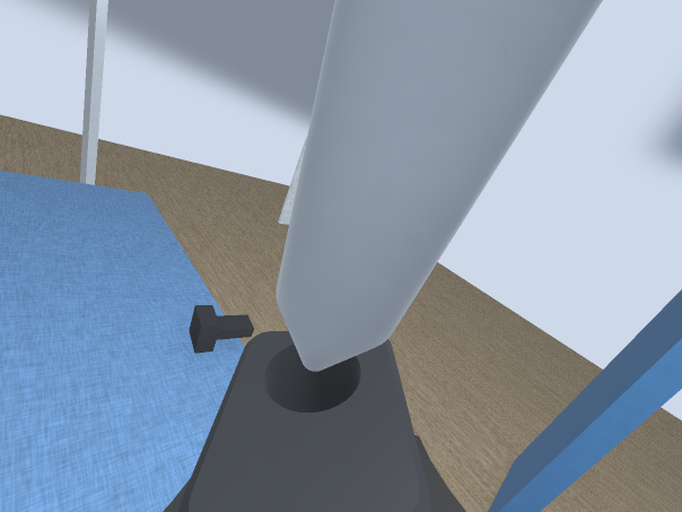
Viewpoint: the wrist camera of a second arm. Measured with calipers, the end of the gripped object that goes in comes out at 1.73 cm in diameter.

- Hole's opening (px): [313, 370]
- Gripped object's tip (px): [314, 360]
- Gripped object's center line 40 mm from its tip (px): [414, 111]
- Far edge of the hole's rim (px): [311, 340]
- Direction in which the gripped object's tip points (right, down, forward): [-0.30, 0.74, 0.61]
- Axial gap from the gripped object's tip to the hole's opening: 8 mm
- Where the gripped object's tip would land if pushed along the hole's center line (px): [315, 393]
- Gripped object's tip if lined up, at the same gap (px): [311, 339]

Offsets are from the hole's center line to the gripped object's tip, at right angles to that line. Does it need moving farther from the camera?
Yes.

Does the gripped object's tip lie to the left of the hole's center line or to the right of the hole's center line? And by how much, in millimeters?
0 mm

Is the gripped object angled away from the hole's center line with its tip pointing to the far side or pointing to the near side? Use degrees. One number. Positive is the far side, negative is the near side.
15

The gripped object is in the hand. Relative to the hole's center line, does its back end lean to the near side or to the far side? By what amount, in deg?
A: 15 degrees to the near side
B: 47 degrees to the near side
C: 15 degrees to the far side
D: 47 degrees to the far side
A

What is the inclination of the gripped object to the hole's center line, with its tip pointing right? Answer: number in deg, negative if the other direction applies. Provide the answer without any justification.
-14
